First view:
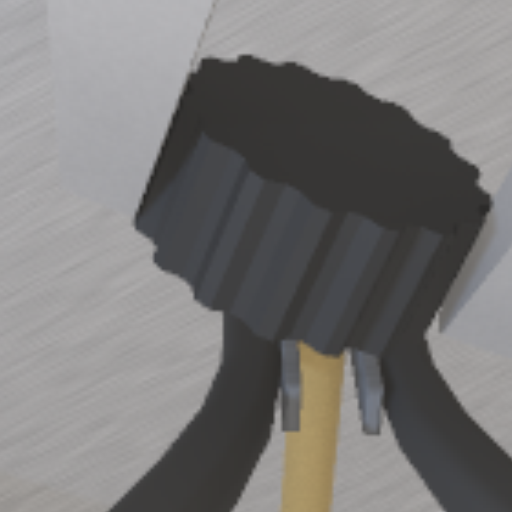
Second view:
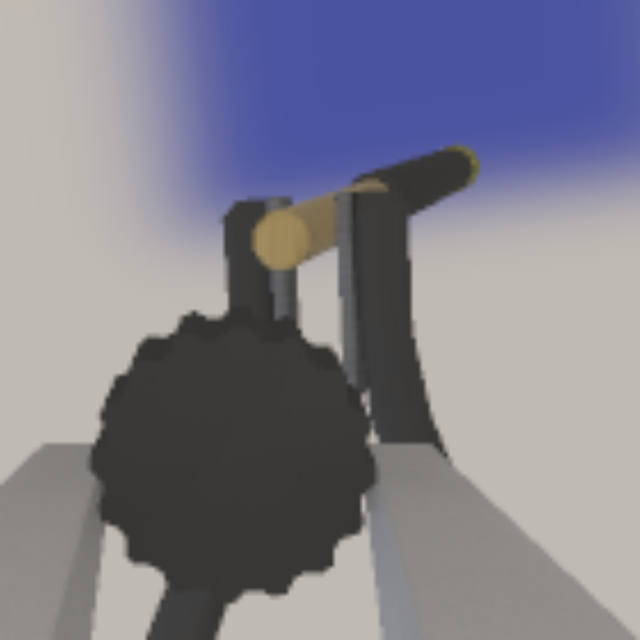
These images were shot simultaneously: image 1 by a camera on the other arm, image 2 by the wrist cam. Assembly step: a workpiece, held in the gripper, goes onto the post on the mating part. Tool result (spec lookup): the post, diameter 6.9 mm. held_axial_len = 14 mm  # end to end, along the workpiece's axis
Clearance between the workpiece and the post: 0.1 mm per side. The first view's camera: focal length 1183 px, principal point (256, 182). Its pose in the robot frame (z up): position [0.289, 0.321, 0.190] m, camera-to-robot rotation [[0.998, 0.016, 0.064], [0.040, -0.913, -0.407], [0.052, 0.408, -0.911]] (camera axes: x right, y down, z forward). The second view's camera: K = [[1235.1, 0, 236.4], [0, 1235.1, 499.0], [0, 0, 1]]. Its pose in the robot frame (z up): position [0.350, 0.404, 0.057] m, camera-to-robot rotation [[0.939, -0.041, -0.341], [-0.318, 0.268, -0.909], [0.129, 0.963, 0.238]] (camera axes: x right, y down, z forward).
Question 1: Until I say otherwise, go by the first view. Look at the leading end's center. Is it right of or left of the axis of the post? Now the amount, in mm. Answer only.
4 mm left

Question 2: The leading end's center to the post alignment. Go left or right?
Right
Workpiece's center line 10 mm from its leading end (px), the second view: (233, 460)
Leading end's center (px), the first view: (285, 254)
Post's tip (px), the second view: (278, 241)
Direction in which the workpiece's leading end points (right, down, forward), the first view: [-0.35, 0.83, 0.43]
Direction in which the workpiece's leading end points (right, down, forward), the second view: [0.00, -0.31, 0.95]

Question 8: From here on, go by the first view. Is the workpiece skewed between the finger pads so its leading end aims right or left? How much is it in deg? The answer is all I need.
0 deg

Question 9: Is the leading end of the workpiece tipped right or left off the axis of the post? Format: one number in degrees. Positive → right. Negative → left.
-18

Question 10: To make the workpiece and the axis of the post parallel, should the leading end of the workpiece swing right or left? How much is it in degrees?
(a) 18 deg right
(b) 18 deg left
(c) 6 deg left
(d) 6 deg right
a
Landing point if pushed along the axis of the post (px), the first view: (282, 298)
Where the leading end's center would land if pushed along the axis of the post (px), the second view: (247, 426)
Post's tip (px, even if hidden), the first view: (330, 200)
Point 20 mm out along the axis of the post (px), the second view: (224, 264)

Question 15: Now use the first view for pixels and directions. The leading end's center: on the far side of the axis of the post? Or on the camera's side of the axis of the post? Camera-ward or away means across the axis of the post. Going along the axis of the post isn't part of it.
Camera's side

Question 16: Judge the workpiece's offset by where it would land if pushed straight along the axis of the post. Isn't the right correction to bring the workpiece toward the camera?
No
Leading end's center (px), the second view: (234, 437)
